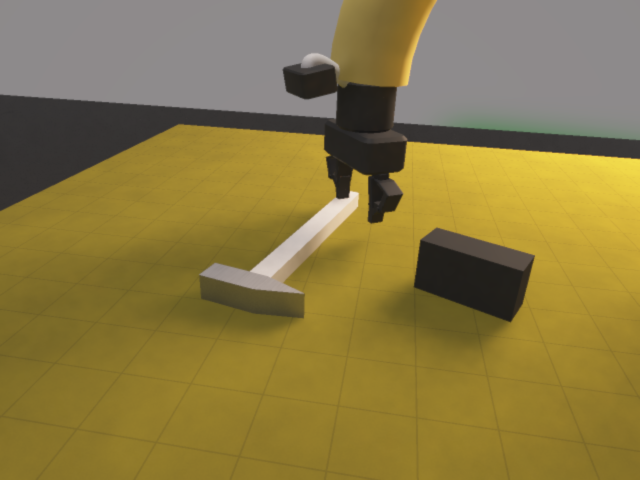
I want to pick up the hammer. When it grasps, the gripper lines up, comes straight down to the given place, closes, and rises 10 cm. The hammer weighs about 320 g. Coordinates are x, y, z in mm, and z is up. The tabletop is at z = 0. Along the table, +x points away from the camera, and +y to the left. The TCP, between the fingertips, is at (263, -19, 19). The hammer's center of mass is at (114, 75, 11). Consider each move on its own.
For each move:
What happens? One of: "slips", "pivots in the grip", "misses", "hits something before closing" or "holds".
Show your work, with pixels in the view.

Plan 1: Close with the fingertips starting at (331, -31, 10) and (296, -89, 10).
Open fingertips: (363, 195) and (414, 207)
Their height above the table: 10 mm
Way in: clear.
Between the pads: nothing. They close 8 mm to the side of it.
Answer: misses

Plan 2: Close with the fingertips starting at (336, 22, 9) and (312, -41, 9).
Open fingertips: (320, 193) and (372, 202)
Their height above the table: 9 mm
Way in: clear.
The fingers overlap it by 8 mm from their tips.
Width at the pads: 19 mm
Once gripped, the pads press on it head-on.
Weight: about 320 g
Center of mass: (257, 279), 225 mm horizontally from the middle of where it's gripped
That's more twist than the pads can resist.
Answer: pivots in the grip
